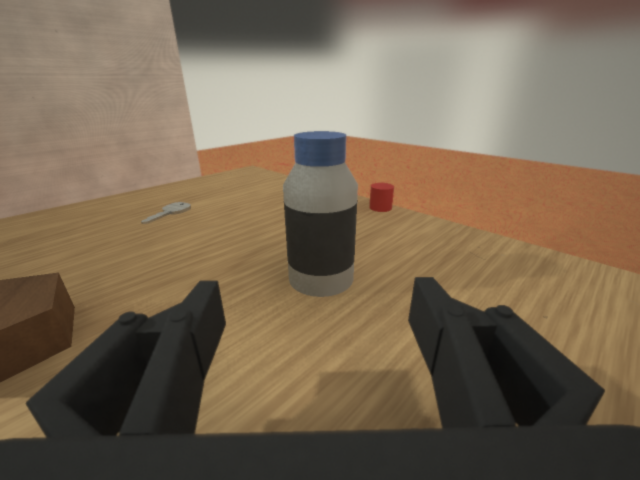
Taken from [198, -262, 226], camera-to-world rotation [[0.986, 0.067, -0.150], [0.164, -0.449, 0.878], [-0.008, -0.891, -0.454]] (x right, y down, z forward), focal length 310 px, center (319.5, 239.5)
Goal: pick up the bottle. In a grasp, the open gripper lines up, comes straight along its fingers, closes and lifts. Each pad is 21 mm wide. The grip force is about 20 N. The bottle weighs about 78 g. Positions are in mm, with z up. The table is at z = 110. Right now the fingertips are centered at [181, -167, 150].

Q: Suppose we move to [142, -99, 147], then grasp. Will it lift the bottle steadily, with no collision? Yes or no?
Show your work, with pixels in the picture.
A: Open fingertips: [211, 229] and [333, 227]
Their height above the table: 37 mm
Way in: a finger hits the bottle at [335, 223].
Answer: No

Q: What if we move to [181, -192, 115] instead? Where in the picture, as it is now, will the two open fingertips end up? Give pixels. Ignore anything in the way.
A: [206, 421] and [405, 417]

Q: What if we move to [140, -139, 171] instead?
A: [157, 219] and [318, 217]
